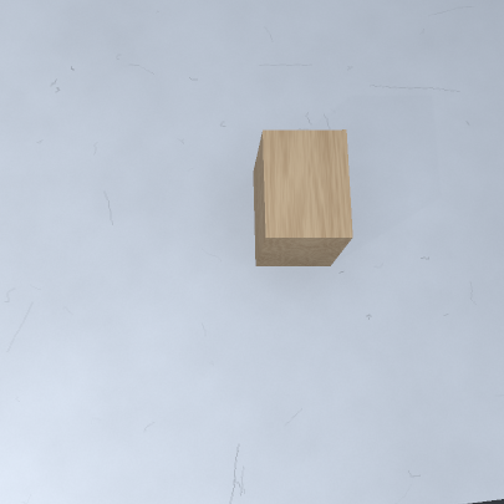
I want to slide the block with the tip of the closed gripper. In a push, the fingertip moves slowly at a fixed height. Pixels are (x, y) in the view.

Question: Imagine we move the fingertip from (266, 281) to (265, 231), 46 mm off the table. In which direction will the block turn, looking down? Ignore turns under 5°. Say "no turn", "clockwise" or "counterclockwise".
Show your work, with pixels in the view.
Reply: In the view, it goes mostly up.
The center of mass is at (298, 201). Projected to the push's height, it's at (303, 190).
The push's line passes left of the center of mass.
Pushing up, left of the center of mass, turns it clockwise.
Answer: clockwise
